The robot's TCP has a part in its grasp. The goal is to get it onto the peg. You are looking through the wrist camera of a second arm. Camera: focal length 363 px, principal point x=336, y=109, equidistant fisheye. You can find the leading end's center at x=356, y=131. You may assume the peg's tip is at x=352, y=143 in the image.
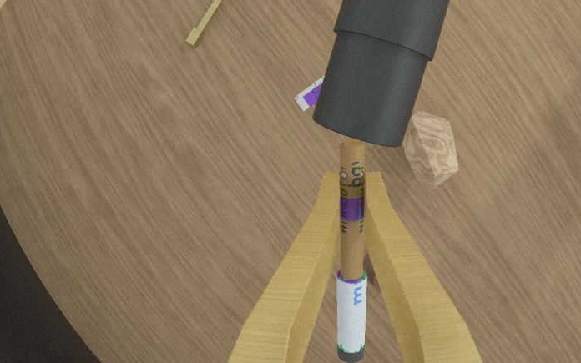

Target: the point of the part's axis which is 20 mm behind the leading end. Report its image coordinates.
x=386, y=35
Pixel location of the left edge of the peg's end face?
x=339, y=143
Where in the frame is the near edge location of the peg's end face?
x=352, y=146
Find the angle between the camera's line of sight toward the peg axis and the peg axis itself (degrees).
75°
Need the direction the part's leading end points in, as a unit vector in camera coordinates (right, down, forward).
[-0.29, 0.95, 0.11]
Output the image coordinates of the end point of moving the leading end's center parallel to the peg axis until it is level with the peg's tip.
x=356, y=214
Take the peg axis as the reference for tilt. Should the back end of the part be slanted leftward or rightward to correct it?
It should be slanted leftward.
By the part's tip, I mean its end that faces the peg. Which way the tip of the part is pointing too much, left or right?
It points too much to the left.
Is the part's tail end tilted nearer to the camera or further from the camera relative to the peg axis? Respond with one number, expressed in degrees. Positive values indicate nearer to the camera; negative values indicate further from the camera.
-4
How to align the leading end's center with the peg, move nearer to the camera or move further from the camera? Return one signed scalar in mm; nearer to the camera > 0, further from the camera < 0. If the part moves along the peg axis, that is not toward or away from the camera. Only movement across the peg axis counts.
-59.8
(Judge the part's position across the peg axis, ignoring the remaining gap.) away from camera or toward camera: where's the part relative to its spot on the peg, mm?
toward camera, 59.8 mm
